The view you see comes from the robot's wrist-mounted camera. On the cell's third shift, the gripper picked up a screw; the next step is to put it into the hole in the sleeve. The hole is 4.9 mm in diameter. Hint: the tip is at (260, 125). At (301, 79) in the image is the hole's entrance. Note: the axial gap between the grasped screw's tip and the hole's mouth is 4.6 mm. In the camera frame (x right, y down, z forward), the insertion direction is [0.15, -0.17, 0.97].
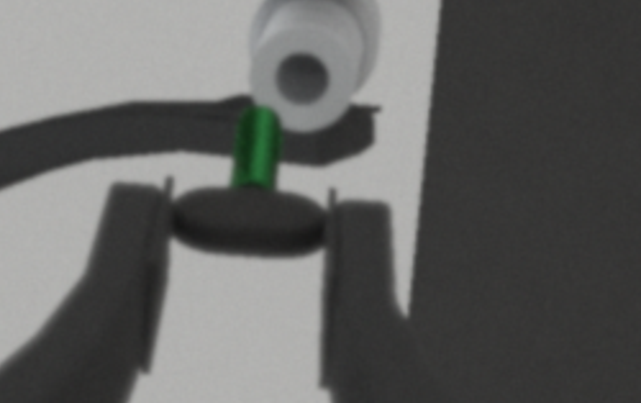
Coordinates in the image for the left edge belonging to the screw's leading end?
(237, 124)
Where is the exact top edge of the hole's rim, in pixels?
(302, 52)
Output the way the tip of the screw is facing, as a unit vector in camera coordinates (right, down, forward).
[0.09, -0.25, 0.96]
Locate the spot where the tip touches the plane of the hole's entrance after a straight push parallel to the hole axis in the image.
(265, 111)
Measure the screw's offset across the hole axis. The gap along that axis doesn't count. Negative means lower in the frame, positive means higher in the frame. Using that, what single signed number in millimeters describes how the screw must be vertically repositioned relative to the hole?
+3.1 mm
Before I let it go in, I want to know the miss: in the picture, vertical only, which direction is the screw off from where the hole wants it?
Down
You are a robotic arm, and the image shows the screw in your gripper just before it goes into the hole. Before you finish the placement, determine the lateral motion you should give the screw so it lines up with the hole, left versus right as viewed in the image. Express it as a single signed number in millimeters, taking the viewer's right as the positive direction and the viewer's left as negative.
+3.3 mm
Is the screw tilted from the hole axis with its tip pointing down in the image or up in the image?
up
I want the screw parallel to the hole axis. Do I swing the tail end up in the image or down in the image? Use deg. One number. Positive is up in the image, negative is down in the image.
+5
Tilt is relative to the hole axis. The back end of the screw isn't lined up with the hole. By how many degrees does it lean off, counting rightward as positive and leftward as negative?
+3°
